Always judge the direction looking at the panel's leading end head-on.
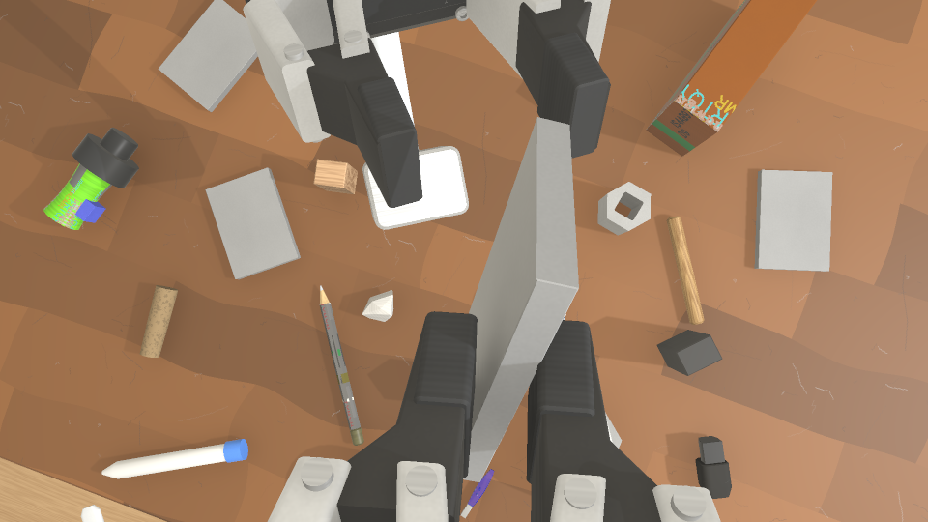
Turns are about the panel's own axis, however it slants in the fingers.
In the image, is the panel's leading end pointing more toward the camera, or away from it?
Away

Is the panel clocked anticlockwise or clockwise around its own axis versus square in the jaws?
Anticlockwise

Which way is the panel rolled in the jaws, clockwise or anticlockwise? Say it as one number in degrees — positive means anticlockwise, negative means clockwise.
12
